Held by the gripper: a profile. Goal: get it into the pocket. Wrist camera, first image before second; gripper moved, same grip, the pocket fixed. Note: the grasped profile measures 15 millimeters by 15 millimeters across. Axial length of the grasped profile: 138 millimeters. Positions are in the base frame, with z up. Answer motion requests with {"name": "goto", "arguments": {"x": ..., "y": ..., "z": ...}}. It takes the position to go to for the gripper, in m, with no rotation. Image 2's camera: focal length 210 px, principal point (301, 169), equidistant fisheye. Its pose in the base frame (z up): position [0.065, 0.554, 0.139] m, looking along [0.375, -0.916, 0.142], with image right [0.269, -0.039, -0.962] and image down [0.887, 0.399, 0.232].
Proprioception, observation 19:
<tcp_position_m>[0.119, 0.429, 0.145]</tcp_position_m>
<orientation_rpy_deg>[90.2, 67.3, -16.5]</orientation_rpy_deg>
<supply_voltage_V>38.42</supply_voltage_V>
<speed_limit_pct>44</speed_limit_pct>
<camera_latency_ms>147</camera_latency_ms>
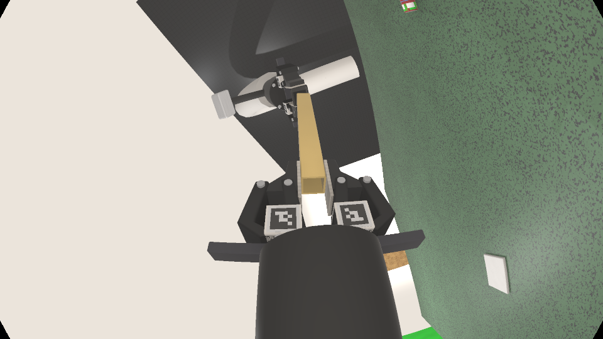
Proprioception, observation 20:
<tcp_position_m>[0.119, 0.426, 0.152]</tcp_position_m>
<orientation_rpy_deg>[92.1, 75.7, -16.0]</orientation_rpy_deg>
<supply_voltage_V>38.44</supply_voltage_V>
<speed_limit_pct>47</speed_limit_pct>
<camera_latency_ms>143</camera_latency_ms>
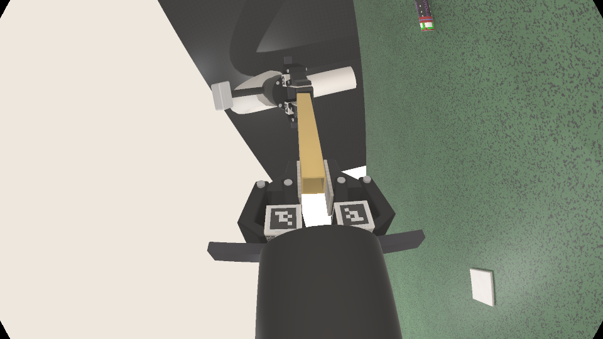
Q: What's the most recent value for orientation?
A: [92.1, 75.7, -16.0]

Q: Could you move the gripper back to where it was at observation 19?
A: {"name": "goto", "arguments": {"x": 0.119, "y": 0.429, "z": 0.145}}

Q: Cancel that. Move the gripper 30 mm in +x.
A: {"name": "goto", "arguments": {"x": 0.149, "y": 0.426, "z": 0.152}}
